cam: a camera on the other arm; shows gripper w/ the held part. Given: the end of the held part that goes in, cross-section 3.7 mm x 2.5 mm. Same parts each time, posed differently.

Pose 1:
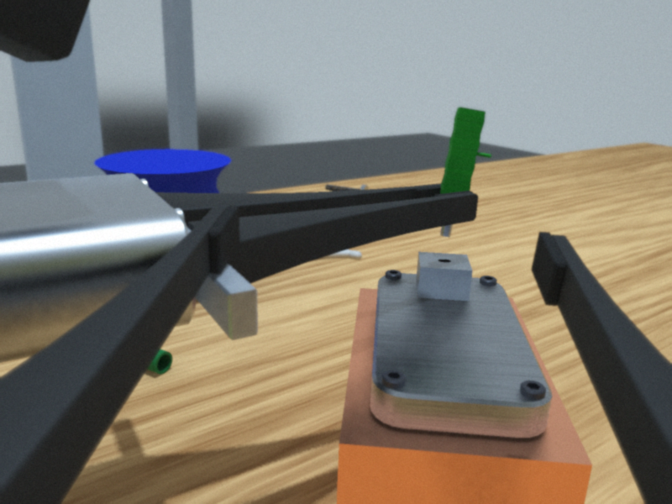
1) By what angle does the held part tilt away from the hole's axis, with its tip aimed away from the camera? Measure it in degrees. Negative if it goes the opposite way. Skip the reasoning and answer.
-10

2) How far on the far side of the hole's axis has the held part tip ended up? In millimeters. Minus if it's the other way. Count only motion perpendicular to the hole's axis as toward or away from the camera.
4.6

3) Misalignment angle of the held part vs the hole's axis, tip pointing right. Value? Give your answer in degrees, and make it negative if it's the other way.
-6

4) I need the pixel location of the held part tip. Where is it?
(445, 236)

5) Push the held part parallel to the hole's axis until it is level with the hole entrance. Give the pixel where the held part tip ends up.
(443, 256)

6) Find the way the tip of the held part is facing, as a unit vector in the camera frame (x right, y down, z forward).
[-0.17, 0.97, 0.18]

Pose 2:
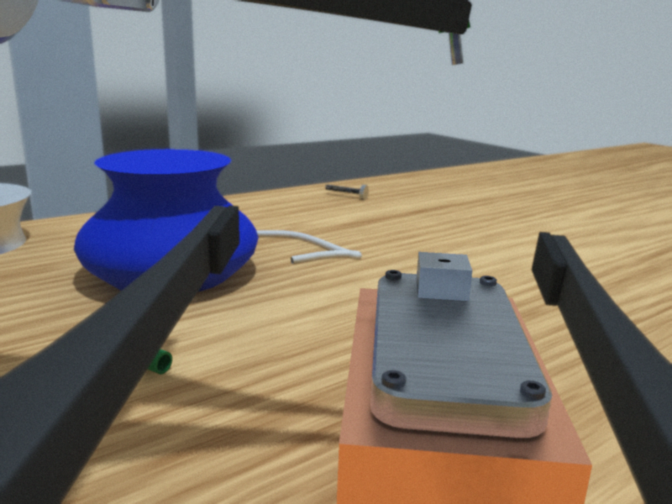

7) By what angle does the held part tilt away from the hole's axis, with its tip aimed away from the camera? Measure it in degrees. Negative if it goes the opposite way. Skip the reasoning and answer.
0

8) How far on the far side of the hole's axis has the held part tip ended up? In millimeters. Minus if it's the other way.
0.6

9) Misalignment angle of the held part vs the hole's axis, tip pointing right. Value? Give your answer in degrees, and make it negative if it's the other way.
11

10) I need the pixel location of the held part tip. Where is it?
(457, 64)

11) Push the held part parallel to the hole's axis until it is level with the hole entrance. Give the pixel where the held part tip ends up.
(439, 259)

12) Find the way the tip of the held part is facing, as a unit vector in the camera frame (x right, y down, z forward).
[0.16, 0.95, 0.28]

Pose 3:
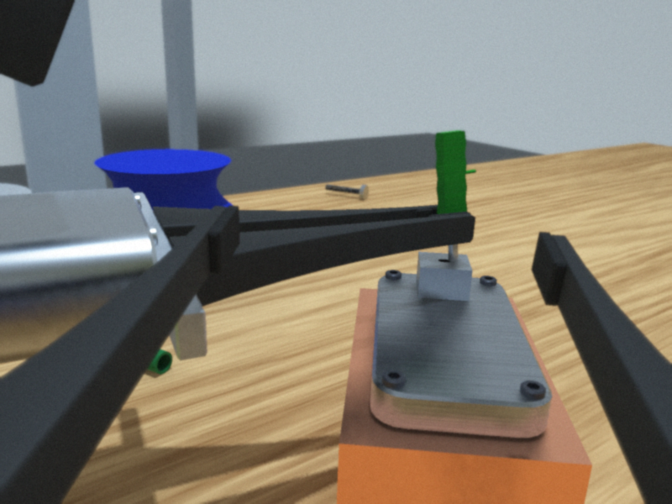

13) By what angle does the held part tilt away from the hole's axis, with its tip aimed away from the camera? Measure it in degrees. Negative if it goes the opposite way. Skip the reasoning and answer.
-3

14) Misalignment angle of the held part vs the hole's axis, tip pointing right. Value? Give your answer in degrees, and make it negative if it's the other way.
7

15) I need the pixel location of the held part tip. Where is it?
(453, 260)

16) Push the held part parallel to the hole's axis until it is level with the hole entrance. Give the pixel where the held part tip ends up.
(453, 261)

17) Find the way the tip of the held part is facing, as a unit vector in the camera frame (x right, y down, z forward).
[0.07, 0.96, 0.25]

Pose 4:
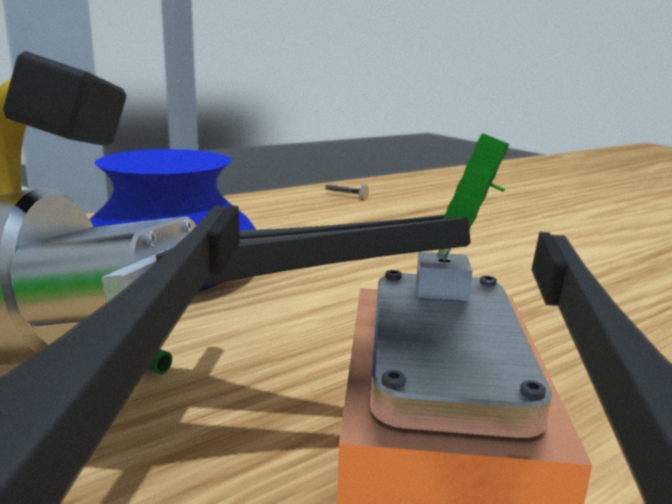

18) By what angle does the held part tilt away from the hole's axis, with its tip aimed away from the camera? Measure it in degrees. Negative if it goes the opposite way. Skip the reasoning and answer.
-6

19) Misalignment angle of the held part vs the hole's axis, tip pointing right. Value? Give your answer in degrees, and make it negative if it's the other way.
-18

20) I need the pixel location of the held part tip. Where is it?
(441, 258)

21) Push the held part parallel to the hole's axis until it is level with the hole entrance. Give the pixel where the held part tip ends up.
(440, 260)

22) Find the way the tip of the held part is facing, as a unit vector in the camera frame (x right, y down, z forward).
[-0.36, 0.89, 0.27]

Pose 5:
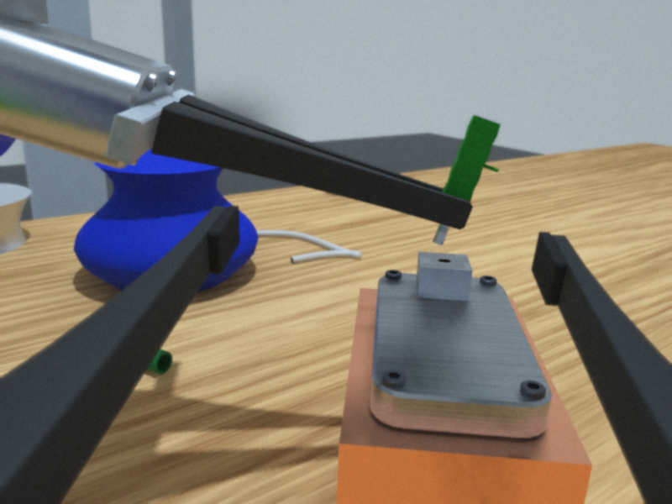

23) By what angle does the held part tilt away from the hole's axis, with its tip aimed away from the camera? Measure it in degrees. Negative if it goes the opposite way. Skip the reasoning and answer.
-6

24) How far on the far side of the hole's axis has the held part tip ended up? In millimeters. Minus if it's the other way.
-0.7

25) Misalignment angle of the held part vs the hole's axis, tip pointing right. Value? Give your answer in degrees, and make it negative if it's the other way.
-16

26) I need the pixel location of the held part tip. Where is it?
(437, 243)

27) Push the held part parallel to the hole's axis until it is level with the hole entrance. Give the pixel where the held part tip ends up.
(435, 260)

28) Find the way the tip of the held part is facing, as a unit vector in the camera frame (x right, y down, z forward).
[-0.32, 0.91, 0.26]

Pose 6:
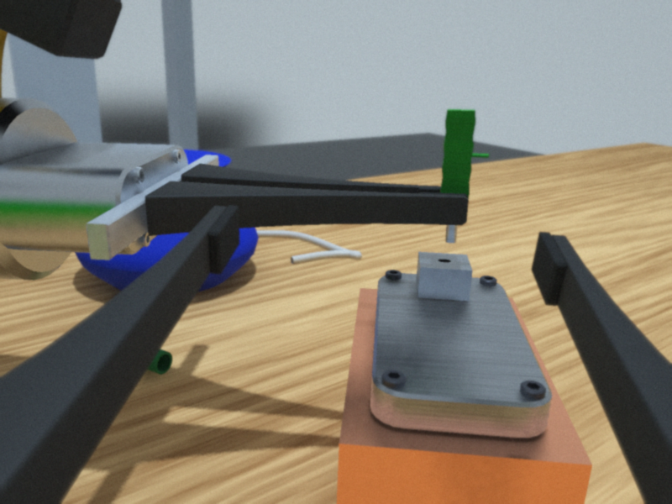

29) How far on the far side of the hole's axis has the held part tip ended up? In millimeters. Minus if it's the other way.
-1.3

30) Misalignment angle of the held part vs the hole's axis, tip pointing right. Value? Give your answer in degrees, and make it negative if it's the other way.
1

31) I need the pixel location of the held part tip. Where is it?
(450, 242)

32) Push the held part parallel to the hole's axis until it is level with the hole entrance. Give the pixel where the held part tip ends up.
(448, 262)

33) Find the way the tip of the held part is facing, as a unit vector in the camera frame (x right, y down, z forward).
[-0.01, 0.95, 0.32]

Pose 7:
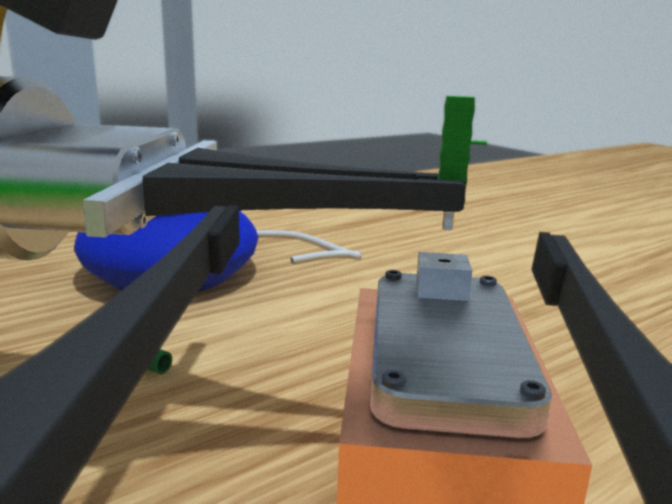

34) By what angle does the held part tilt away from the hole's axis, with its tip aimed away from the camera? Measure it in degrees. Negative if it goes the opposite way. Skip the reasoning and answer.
0

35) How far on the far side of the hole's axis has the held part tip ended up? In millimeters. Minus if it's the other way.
0.0

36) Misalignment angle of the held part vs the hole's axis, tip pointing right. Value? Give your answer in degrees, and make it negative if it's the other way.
0

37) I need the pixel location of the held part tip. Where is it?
(447, 229)

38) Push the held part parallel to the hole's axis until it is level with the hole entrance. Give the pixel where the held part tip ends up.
(444, 260)

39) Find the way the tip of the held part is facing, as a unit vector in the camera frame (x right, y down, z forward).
[-0.03, 0.95, 0.32]
